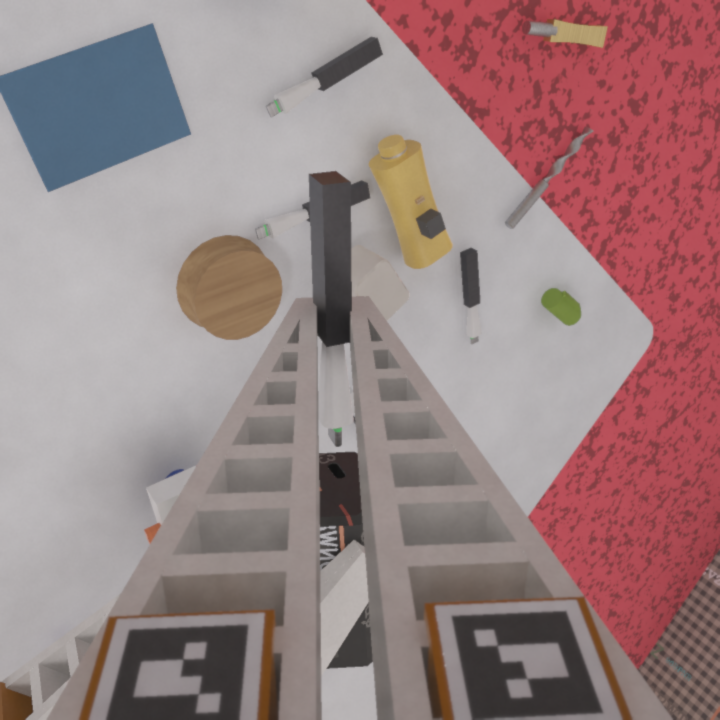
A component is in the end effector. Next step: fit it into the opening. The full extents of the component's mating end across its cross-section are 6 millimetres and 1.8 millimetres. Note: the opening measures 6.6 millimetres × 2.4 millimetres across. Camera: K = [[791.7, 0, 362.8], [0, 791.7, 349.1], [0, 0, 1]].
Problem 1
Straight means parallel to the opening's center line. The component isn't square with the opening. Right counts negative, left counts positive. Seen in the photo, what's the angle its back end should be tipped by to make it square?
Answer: 2.1°

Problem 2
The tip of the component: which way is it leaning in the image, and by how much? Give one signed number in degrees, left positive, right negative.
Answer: 2.1°

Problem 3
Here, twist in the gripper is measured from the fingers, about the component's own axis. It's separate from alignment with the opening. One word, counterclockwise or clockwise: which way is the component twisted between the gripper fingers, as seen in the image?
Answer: counterclockwise

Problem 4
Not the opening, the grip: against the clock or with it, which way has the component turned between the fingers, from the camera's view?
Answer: against

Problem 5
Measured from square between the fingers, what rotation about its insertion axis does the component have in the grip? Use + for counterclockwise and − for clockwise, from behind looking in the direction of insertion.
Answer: 19.1°
